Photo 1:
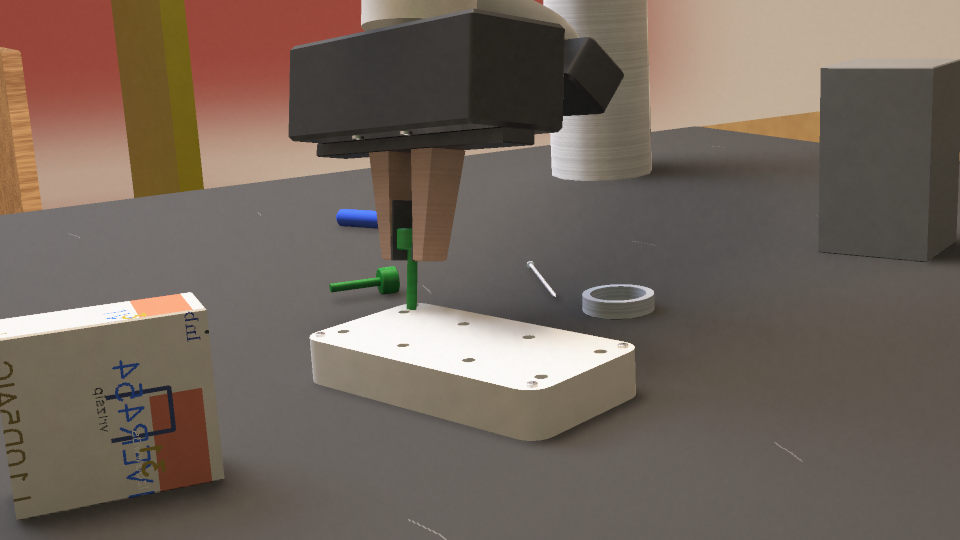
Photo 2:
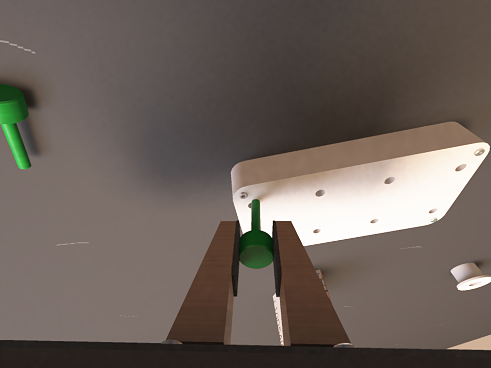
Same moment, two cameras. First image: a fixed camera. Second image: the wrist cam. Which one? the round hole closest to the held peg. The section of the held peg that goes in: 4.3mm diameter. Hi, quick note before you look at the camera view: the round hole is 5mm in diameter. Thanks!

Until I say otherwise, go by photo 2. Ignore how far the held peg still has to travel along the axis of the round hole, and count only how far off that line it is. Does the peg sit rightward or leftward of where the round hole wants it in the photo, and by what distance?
Rightward, 2 mm
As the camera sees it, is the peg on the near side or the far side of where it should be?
the near side
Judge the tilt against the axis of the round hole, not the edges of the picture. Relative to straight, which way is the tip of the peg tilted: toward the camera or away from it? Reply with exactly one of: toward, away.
away
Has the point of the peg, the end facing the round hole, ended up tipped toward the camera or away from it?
Away from it
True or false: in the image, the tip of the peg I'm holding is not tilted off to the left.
True
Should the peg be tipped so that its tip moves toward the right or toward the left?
Its tip should move toward the left.
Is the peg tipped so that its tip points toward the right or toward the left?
Its tip points toward the right.
